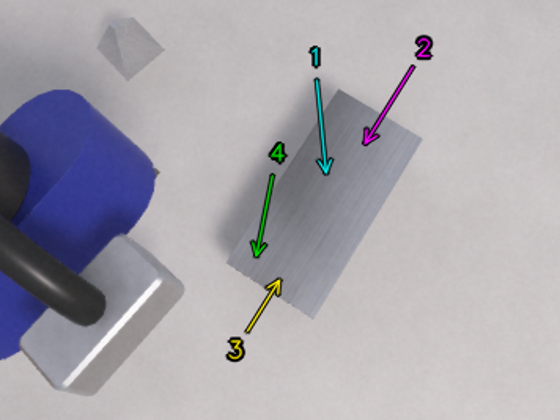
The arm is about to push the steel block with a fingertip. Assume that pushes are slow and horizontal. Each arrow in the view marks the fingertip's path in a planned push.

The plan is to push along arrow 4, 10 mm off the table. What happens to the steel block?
It slides, and turns counterclockwise by about 10° (seen from above).
